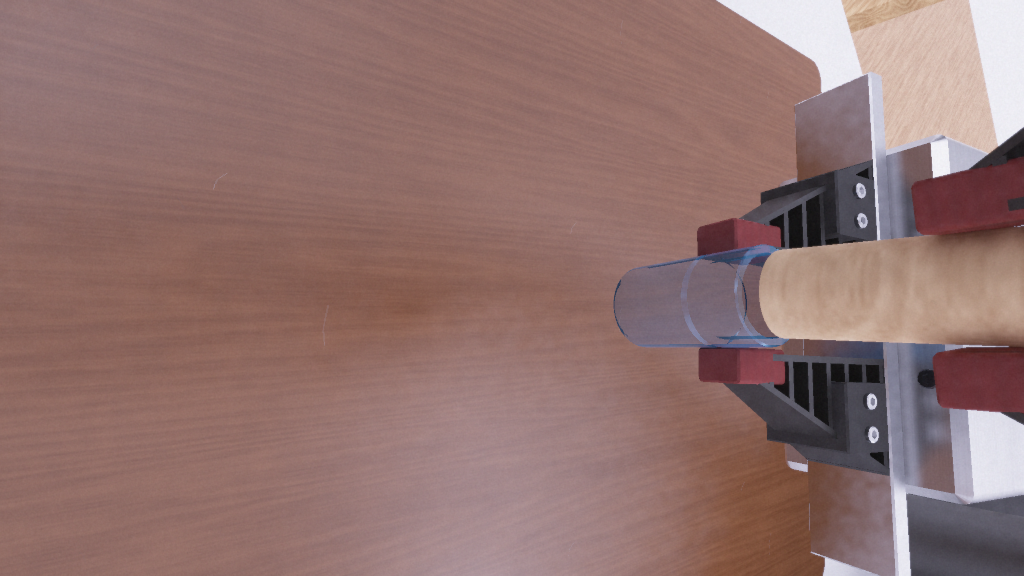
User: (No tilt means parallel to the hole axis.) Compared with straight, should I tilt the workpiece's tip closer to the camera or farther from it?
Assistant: Farther from the camera.

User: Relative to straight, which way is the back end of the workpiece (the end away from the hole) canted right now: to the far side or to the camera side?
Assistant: Far side

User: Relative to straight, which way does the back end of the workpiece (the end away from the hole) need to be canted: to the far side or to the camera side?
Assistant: Camera side

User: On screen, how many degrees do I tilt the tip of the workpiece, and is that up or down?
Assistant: 3°, down

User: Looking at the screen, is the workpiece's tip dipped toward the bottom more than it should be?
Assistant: No

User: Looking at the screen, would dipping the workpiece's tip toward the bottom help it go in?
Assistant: Yes

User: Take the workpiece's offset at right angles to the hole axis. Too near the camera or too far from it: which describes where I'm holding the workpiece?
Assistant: Too near the camera.
